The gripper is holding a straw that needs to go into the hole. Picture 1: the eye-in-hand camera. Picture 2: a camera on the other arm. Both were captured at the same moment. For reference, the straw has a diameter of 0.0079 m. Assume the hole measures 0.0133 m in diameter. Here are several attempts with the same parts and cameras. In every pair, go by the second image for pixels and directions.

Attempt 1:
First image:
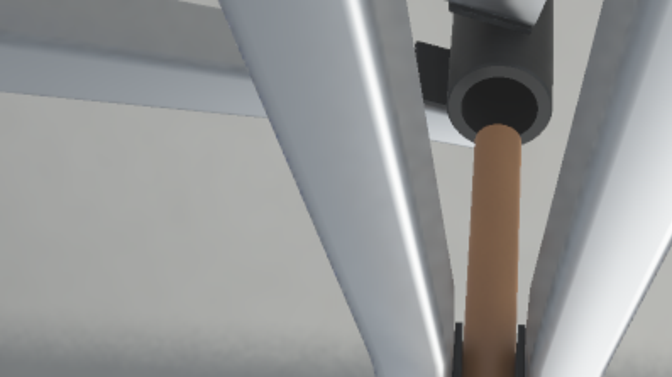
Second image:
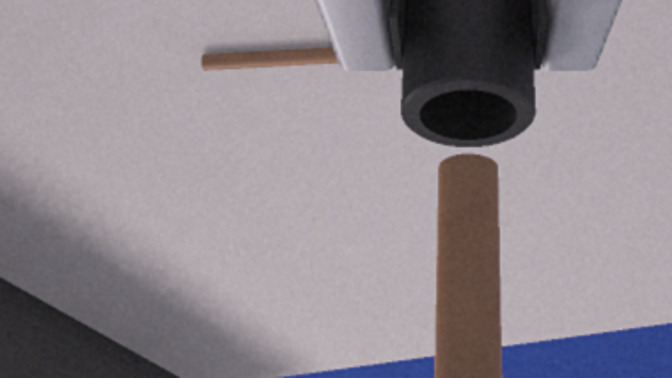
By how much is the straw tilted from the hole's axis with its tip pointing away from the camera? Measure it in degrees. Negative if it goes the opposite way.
0

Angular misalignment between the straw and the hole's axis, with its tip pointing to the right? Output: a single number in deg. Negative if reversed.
0

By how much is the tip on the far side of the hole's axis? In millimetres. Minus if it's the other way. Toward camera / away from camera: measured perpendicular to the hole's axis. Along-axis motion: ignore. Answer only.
0

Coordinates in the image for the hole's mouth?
(468, 115)

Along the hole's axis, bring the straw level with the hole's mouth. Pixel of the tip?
(468, 115)

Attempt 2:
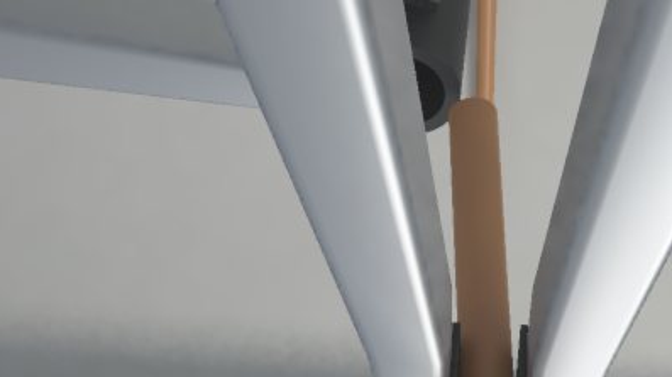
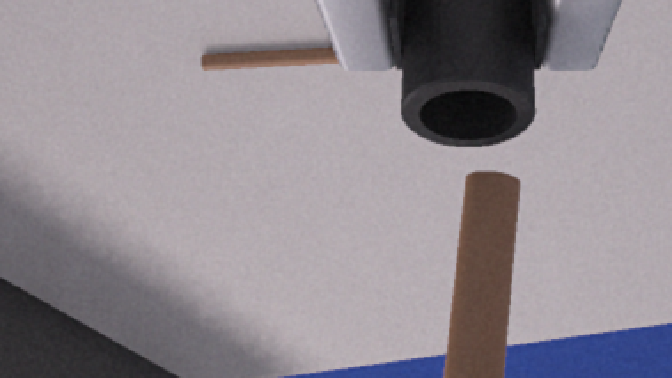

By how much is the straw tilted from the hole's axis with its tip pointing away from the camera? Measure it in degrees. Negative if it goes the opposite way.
-9

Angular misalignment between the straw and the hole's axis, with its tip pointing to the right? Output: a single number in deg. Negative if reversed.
6

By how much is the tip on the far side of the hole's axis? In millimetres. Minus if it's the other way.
11

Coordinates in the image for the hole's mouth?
(468, 115)

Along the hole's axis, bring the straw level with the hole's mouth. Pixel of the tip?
(492, 155)

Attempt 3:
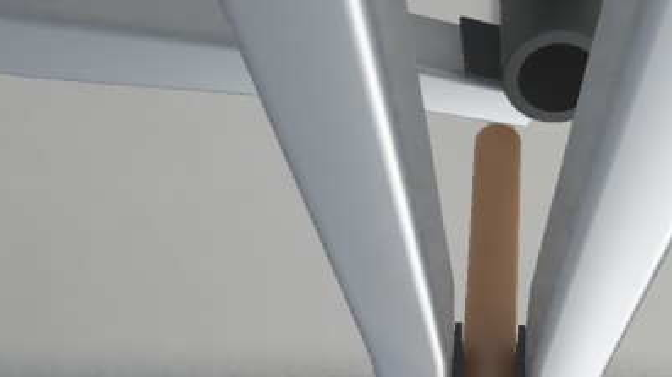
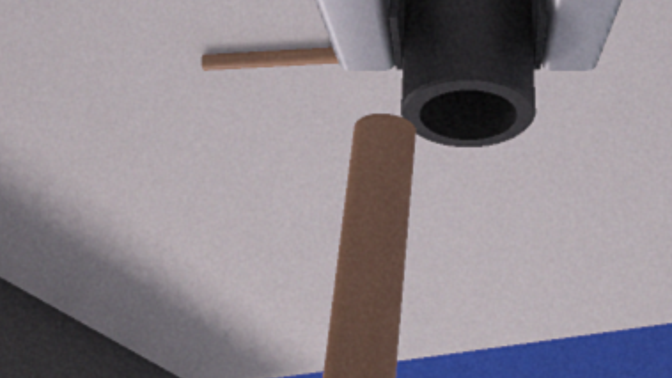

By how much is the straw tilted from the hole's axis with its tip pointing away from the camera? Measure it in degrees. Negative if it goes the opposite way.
2

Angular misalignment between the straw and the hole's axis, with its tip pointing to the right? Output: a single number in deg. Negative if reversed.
2

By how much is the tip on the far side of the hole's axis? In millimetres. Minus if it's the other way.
-6

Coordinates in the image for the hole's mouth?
(468, 115)

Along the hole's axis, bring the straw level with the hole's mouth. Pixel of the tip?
(387, 89)

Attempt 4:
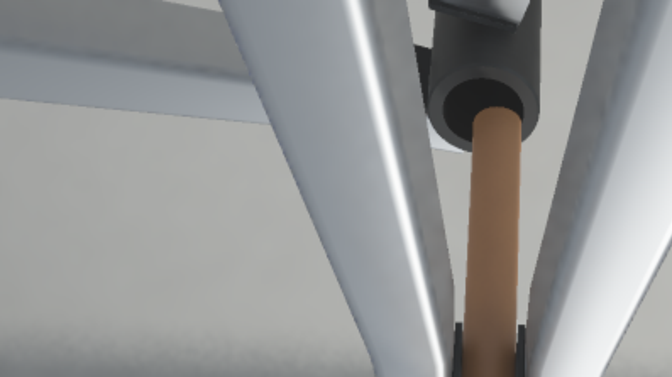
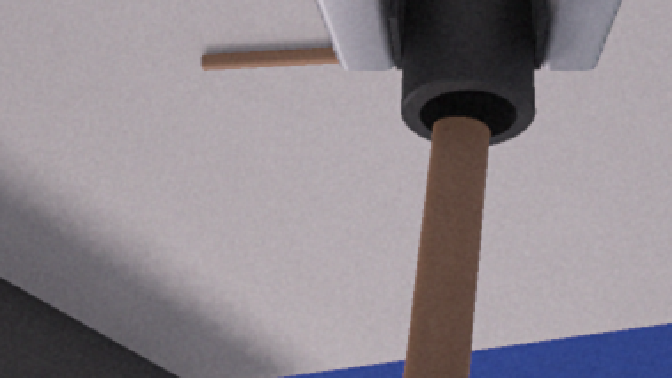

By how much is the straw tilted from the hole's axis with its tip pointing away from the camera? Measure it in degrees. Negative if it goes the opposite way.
-2

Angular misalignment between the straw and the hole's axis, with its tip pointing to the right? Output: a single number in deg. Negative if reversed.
5

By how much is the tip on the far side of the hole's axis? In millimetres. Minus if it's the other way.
3

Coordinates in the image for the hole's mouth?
(468, 115)

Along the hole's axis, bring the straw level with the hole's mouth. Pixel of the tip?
(461, 126)
